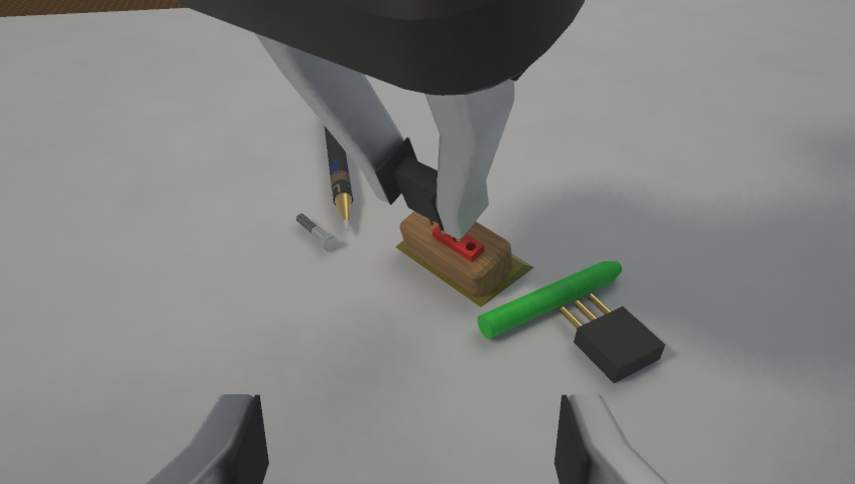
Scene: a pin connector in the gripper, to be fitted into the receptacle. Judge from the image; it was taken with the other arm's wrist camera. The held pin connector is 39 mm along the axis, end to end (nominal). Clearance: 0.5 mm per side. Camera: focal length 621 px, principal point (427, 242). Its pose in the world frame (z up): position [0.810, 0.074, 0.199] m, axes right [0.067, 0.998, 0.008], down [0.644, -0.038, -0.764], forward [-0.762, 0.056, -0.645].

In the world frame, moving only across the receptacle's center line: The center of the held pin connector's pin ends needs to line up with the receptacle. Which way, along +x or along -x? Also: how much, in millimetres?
2 mm -x
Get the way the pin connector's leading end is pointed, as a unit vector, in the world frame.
[-0.27, 0.25, -0.93]
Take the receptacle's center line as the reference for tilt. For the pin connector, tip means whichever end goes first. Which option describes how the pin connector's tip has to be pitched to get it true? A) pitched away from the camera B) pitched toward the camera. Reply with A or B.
B
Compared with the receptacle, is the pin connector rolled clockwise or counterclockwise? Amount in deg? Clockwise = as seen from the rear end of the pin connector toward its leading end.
5.5° counterclockwise
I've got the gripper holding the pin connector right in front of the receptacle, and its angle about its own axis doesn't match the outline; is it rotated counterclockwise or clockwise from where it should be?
It's rotated 5.5° counterclockwise from where it should be.
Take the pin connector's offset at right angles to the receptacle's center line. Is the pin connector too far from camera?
No
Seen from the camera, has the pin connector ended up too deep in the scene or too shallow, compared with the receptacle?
Too shallow
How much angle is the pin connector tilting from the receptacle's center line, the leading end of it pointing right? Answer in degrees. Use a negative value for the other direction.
4.1
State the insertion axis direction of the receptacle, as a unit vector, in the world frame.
[-0.16, 0.19, -0.97]
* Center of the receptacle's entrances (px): (457, 237)
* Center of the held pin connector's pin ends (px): (444, 230)
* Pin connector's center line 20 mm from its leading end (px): (434, 203)
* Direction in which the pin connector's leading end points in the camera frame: [0.22, 0.53, 0.82]
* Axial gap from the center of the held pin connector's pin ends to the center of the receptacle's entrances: 9 mm
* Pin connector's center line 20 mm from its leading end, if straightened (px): (437, 199)
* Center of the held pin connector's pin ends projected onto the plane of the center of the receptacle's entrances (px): (447, 243)
